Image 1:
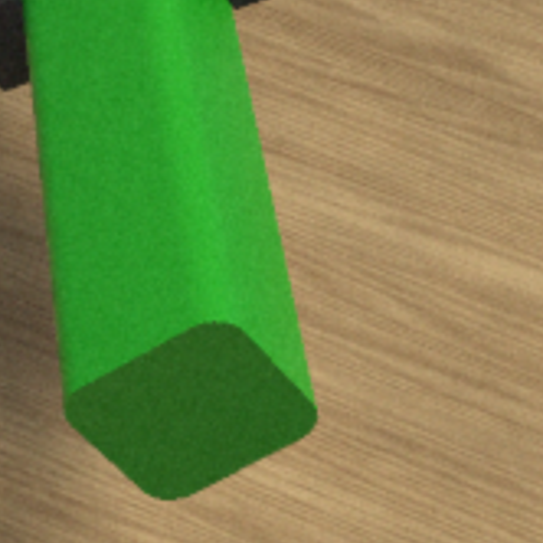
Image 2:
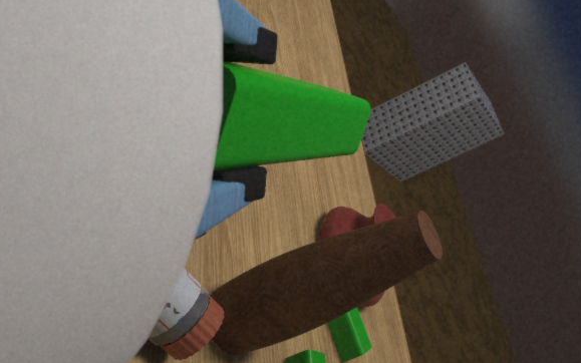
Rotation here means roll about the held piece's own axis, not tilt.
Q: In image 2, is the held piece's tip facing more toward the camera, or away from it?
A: away
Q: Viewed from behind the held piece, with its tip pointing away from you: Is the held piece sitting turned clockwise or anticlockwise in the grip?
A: clockwise
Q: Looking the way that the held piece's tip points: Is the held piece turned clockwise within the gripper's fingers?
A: yes
